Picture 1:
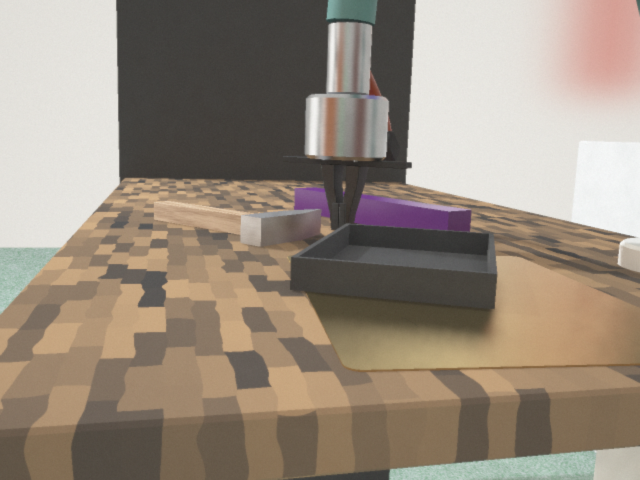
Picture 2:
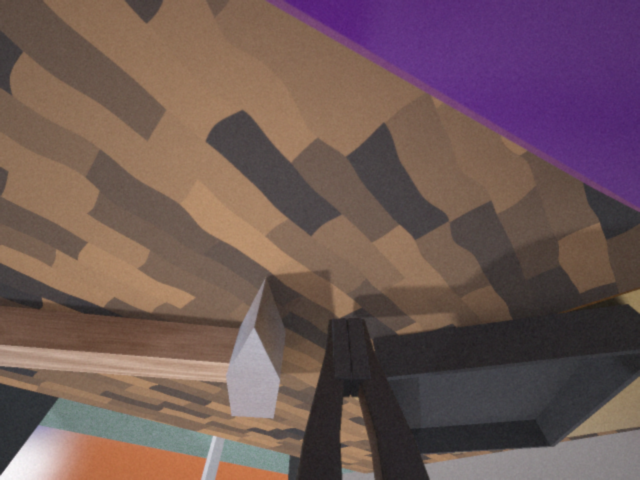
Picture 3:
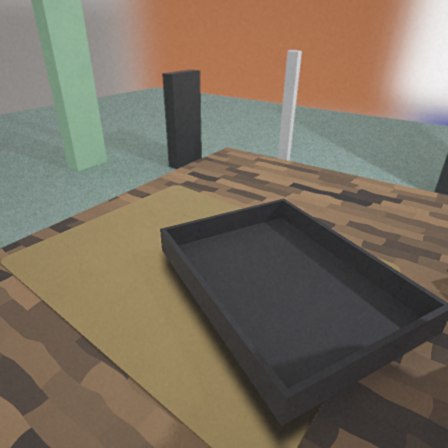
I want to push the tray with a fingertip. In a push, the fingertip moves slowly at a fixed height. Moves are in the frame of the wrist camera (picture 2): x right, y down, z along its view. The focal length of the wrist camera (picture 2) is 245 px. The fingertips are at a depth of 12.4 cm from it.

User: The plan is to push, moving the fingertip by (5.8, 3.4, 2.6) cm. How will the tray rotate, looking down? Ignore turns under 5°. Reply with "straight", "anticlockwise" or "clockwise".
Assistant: straight
